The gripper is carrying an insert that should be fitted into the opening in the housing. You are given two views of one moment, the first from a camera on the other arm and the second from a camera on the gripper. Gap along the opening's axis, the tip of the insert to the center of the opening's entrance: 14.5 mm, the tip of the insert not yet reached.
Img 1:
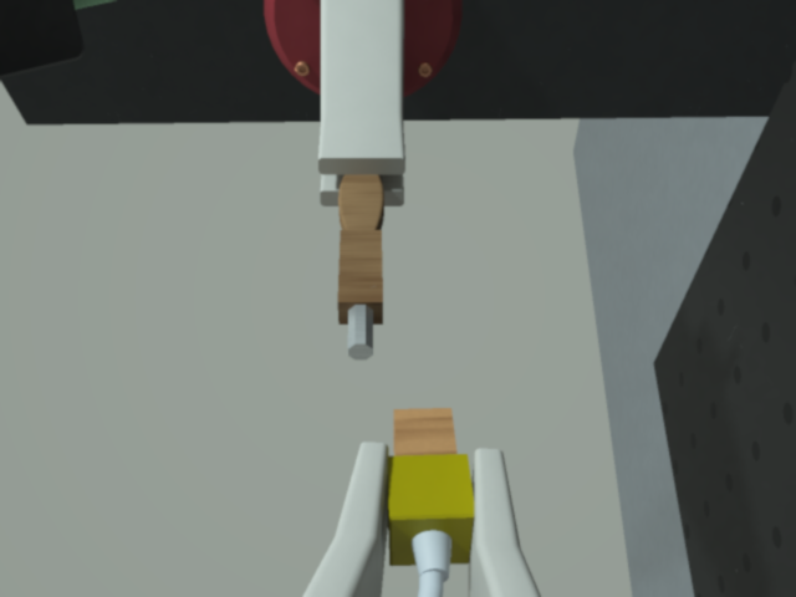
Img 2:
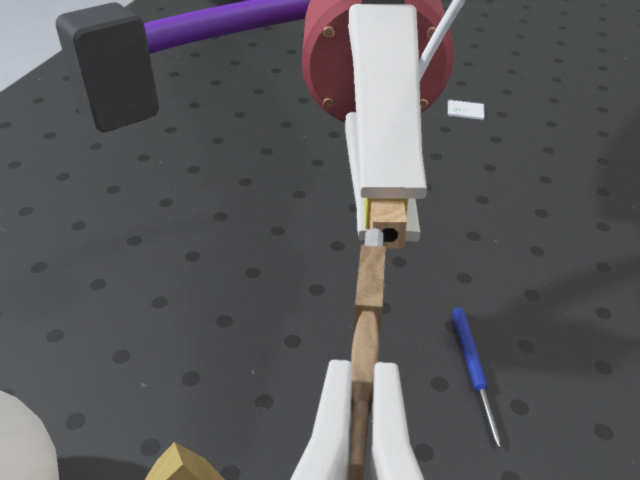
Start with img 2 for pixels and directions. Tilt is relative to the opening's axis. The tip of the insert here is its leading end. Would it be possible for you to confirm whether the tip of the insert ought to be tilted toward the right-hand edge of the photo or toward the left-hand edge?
It ought to be tilted toward the left-hand edge.

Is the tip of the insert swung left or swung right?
It's swung right.

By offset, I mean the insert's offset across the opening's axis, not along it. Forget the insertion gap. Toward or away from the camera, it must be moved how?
Away from the camera

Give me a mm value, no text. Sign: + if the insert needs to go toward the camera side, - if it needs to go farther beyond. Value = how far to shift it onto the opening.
-12
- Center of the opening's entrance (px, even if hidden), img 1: [421, 428]
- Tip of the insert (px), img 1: [360, 352]
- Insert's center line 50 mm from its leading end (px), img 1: [361, 195]
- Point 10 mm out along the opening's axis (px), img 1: [418, 388]
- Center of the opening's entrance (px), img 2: [388, 235]
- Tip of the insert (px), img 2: [374, 235]
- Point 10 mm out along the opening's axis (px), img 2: [391, 255]
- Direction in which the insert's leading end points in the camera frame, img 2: [0.11, -0.62, 0.78]
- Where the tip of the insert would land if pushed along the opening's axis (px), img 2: [372, 205]
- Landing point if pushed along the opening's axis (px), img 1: [360, 407]

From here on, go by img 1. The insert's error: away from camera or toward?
Toward the camera.
